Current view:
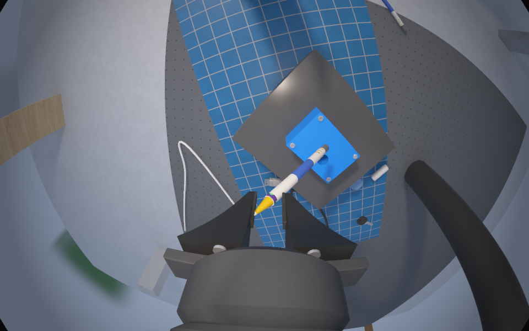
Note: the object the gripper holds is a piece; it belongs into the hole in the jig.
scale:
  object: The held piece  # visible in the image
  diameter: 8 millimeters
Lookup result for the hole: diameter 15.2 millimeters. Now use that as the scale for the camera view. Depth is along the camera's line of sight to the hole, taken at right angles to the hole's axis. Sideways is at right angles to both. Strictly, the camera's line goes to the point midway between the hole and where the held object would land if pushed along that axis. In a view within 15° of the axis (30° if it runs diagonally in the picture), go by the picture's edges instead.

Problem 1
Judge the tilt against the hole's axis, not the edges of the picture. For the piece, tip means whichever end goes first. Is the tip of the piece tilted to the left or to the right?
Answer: The tip is tilted to the right.
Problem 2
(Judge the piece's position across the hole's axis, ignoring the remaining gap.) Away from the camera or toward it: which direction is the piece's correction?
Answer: Away from the camera.
